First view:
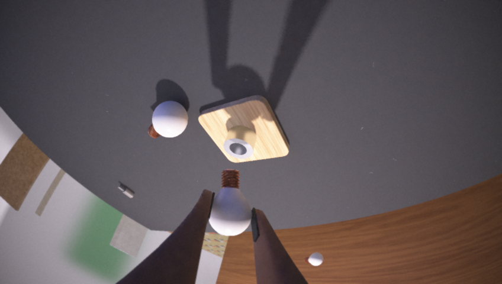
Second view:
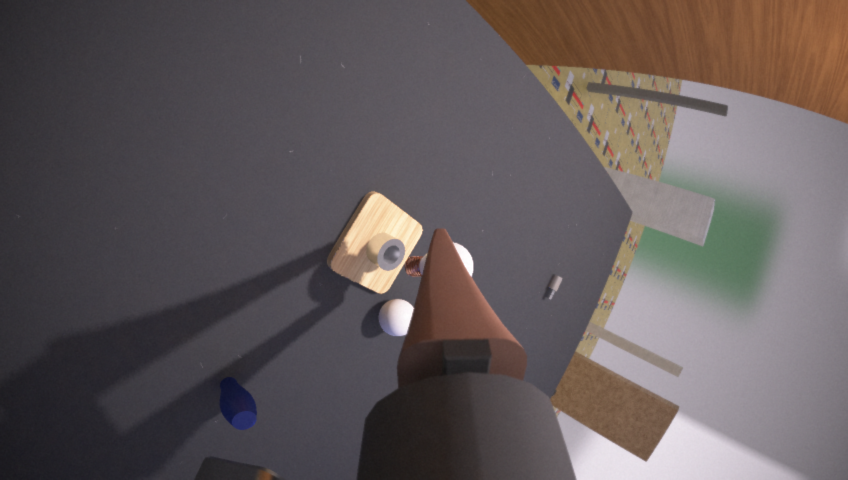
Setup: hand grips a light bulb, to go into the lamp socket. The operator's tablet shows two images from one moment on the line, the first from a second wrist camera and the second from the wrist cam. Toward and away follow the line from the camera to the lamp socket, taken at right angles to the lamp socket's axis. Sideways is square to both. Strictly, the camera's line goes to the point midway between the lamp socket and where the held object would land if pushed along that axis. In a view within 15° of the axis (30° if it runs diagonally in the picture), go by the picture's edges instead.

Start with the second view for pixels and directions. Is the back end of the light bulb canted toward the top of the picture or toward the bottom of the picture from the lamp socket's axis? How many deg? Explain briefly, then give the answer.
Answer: Leading end at (410, 266)
30 mm back along its center line: (451, 266)
If it were straight, that would be at (445, 286)
The difference has a component of 20.1 px toward the top of the picture
At about 1.85 px/mm, that's 20.1 / 1.85 = 10.9 mm
Its back end leans asin(10.9 / 30) = 21° that way, so its leading end points toward the bottom of the picture
Answer: 21° up
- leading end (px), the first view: (230, 171)
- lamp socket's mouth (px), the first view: (238, 149)
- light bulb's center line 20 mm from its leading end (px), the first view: (230, 202)
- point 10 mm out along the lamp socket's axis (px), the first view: (234, 160)
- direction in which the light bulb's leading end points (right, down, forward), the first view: [-0.01, -0.91, 0.41]
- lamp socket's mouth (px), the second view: (391, 254)
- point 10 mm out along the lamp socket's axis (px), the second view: (401, 260)
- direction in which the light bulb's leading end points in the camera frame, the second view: [-0.76, 0.04, 0.65]
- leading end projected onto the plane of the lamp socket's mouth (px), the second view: (391, 254)
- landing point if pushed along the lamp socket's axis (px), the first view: (237, 149)

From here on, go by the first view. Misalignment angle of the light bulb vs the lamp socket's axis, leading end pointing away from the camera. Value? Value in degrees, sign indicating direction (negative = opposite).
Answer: -15

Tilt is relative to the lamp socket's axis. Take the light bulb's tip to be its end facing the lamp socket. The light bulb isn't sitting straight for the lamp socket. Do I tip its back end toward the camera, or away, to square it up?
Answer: Toward
